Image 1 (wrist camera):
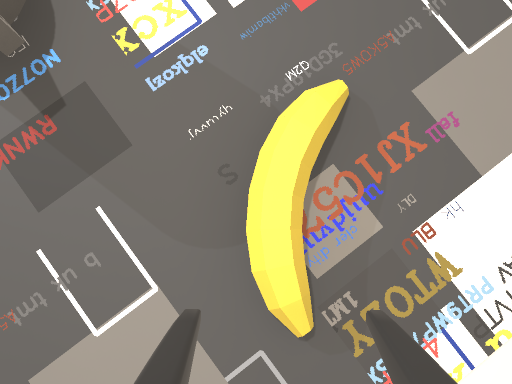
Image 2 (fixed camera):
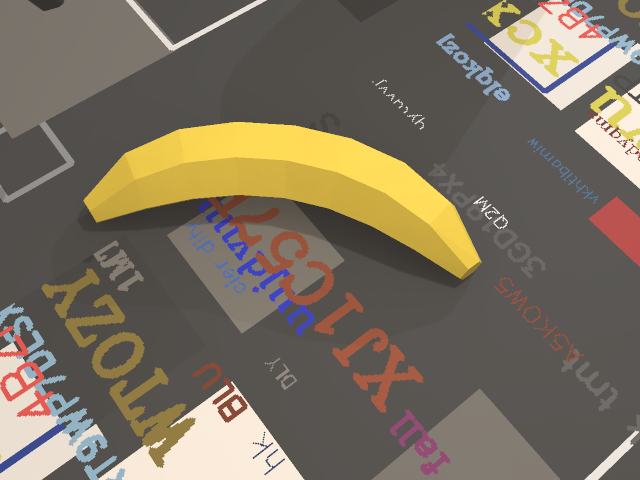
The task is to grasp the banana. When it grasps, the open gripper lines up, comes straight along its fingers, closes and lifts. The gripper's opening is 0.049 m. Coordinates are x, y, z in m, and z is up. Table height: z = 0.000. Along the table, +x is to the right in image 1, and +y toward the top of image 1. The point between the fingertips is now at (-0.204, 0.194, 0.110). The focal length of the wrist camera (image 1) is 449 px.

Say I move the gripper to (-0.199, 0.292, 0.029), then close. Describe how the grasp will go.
The fingers miss it, and close on air.
